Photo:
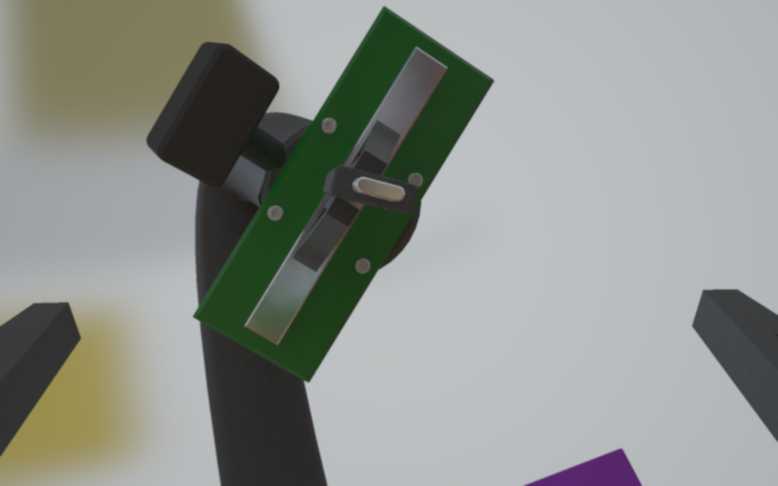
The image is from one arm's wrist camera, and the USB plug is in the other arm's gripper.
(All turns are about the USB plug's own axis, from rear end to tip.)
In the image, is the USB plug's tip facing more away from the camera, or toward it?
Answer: toward
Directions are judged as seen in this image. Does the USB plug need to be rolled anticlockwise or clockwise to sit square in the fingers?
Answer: clockwise
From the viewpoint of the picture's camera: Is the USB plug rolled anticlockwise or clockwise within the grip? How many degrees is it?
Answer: anticlockwise, 17 degrees
